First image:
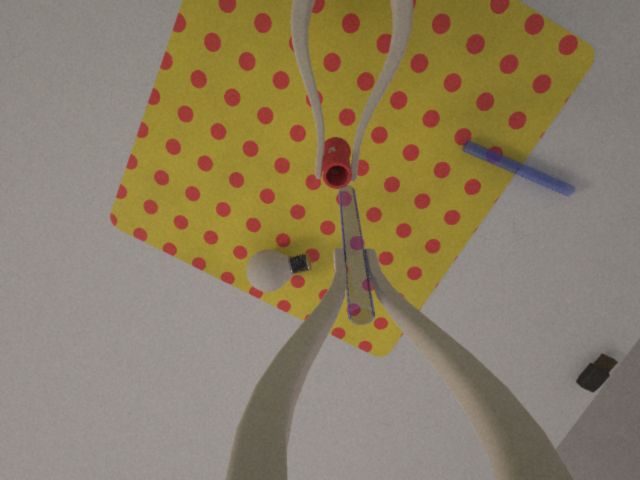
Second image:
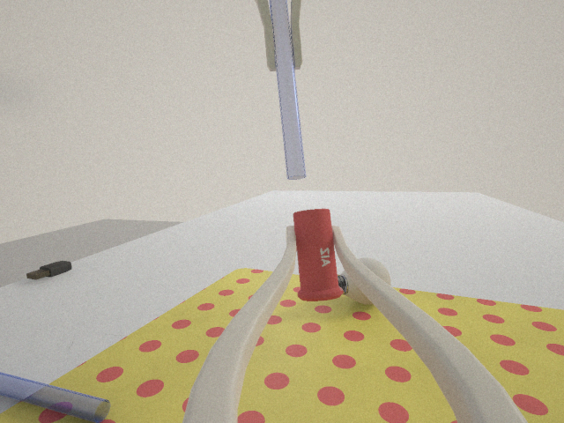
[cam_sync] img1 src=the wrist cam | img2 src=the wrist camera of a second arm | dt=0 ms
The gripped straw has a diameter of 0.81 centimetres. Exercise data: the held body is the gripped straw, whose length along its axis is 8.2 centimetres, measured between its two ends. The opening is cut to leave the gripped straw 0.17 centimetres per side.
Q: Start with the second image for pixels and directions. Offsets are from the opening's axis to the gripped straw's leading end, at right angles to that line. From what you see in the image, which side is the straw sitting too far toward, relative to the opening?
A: The left
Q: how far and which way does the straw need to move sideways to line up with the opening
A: 4.5 mm right
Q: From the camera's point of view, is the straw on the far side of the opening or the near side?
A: The far side
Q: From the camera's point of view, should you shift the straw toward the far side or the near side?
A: The near side
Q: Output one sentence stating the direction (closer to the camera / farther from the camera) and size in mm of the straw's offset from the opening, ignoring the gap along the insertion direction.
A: The straw is 1.3 mm farther from the camera.
